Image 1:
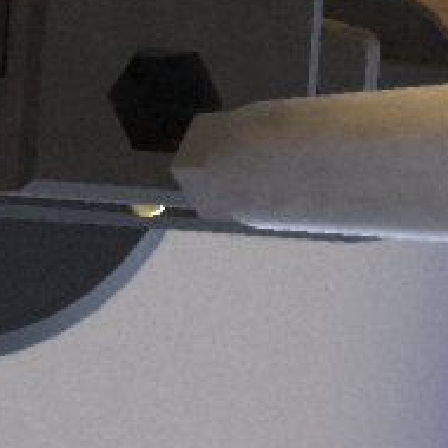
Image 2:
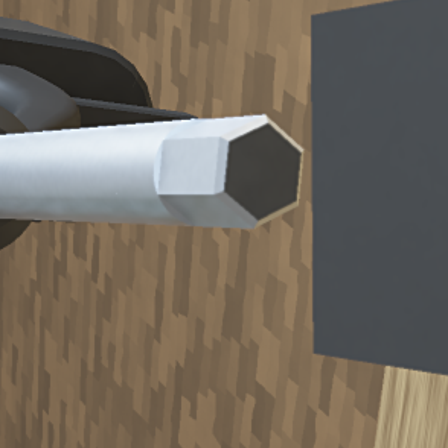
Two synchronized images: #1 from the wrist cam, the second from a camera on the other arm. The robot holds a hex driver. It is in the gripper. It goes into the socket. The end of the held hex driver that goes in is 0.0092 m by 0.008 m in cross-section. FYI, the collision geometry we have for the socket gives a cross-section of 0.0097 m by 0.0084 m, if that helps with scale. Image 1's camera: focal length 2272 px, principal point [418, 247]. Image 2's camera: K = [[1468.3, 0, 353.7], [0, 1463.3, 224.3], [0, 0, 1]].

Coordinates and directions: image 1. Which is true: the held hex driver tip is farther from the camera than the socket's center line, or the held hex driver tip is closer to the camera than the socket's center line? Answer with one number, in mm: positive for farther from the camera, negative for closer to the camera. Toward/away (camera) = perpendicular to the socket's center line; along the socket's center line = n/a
1.2
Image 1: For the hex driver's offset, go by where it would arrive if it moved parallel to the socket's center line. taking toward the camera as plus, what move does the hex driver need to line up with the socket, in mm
+1.2 mm
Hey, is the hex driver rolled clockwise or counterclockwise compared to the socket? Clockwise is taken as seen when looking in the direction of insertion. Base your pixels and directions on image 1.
counterclockwise
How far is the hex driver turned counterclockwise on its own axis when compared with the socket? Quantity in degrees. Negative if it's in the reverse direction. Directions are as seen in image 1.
7
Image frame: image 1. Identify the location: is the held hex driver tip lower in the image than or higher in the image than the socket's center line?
lower
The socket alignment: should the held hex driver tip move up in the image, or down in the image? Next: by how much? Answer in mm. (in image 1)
5.4 mm up
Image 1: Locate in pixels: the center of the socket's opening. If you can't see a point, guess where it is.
[165, 100]
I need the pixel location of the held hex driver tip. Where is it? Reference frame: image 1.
[225, 165]
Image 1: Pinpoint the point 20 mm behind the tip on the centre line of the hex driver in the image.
[314, 164]
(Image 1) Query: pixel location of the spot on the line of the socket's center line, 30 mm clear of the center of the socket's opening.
[289, 86]
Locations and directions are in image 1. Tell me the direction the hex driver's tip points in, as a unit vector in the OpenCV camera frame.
[-0.38, -0.03, 0.92]
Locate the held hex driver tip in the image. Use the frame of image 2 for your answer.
[263, 171]
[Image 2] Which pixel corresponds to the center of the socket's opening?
[394, 196]
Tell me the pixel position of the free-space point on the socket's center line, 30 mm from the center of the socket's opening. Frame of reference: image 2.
[201, 195]
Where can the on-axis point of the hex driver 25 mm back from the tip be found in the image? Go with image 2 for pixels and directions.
[123, 174]
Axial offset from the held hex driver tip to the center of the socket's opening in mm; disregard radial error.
10.7 mm
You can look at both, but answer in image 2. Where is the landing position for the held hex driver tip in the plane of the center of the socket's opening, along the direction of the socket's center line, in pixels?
[338, 170]
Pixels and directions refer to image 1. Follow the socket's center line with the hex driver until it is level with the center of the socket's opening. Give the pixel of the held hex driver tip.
[185, 166]
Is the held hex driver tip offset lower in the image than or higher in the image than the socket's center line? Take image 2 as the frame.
higher
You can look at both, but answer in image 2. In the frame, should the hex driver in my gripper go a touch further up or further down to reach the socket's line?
down
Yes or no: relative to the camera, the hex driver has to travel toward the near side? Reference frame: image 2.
No
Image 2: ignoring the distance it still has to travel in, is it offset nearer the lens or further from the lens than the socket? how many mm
nearer the lens, 5.1 mm
